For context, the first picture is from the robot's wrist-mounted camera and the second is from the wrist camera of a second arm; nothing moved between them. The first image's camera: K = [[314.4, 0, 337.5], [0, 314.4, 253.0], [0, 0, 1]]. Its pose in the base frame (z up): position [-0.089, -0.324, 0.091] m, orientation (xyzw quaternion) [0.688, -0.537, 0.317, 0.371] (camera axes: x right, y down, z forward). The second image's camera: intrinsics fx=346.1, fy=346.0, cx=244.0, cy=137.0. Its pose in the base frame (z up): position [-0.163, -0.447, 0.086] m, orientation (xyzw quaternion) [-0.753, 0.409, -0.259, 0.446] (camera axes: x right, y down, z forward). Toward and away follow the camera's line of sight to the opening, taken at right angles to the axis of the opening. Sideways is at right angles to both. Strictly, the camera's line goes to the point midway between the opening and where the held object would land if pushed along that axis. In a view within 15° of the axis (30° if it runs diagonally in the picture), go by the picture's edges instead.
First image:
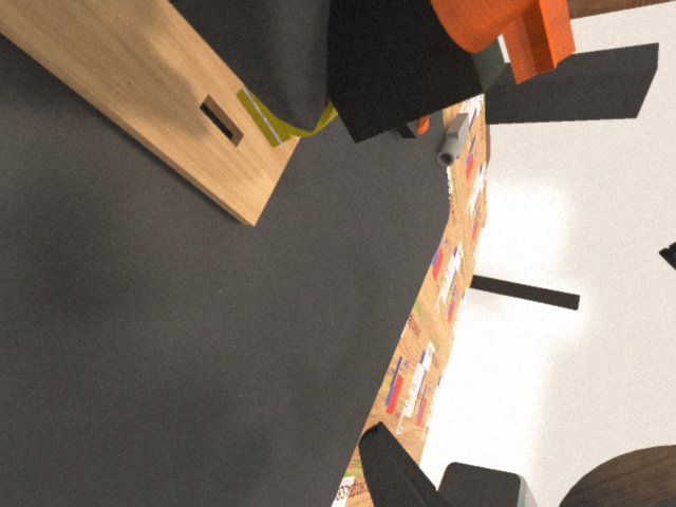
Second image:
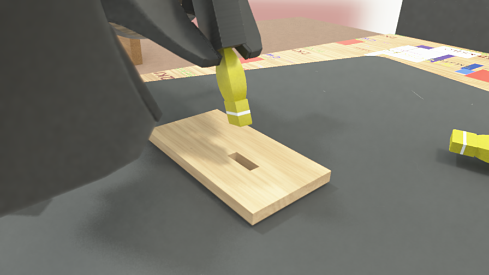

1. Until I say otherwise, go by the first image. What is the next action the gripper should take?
Swing the held part's rear end 15° toward the bottom of the picture and 14° to the far side, pivoting on its tip. Twist it 19° counterclockwise, as seen from its rear end. Shift the held part 0.0016 m to the far side. Then push it straight in.

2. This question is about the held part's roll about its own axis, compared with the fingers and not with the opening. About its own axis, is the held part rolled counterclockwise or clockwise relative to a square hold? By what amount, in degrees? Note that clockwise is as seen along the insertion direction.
clockwise, 19°

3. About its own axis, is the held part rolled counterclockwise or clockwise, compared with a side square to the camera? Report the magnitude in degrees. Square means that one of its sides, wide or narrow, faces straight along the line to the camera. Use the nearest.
clockwise, 1°
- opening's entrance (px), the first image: (223, 122)
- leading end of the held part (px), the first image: (261, 118)
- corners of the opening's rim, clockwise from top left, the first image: (208, 93), (244, 134), (236, 147), (198, 107)
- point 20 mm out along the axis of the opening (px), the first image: (271, 118)
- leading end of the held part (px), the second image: (240, 123)
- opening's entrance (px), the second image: (243, 160)
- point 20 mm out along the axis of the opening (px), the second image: (244, 119)
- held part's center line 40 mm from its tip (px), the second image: (218, 23)
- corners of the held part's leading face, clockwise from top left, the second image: (229, 123), (240, 120), (251, 123), (240, 127)
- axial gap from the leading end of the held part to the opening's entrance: 0.0176 m
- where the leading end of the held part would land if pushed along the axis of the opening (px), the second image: (239, 160)
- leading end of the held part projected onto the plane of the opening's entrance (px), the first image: (218, 121)
